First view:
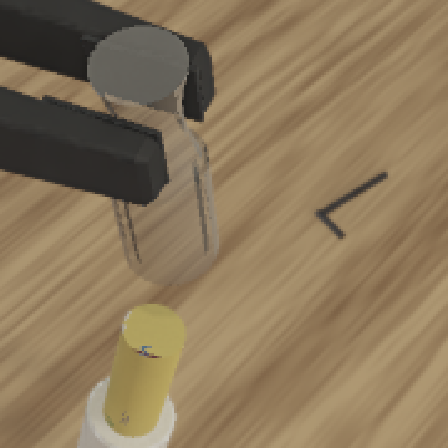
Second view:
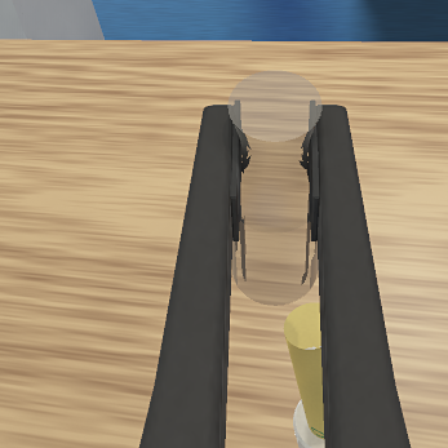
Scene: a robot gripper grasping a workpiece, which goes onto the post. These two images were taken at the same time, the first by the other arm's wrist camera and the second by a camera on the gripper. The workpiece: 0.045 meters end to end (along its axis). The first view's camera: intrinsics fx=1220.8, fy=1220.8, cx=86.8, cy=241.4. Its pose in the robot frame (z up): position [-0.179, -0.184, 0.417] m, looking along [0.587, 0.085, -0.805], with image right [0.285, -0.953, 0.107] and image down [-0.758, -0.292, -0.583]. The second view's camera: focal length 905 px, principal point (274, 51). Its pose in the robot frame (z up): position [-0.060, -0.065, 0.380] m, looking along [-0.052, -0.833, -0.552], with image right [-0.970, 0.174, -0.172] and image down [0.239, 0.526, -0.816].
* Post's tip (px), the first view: (154, 330)
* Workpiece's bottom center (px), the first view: (171, 245)
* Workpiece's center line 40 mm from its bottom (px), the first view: (142, 89)
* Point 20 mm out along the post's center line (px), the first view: (173, 265)
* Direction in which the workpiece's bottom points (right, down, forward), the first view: [0.16, 0.53, 0.83]
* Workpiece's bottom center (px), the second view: (274, 267)
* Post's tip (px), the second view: (311, 325)
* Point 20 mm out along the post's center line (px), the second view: (295, 254)
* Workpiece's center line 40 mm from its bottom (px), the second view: (274, 127)
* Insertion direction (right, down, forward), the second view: [0.17, 0.82, 0.55]
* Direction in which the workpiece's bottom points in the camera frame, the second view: [0.00, 0.69, 0.72]
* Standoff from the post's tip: 19.4 mm
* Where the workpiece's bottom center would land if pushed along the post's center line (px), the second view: (292, 336)
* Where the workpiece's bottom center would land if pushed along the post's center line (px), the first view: (153, 309)

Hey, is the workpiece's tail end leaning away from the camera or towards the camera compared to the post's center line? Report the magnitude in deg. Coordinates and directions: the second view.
Towards, 14°

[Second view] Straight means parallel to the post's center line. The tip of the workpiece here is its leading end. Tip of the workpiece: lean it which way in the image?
Right

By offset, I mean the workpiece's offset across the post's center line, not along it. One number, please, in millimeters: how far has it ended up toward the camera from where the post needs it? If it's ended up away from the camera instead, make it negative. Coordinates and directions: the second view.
+1.3 mm

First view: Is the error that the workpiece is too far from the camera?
Yes

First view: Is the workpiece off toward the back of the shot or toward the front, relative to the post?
Toward the back

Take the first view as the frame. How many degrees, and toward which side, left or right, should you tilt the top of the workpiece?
14 degrees, right

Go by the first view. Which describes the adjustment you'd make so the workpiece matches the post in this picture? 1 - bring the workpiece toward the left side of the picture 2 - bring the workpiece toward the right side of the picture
2

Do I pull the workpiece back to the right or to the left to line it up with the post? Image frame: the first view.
right
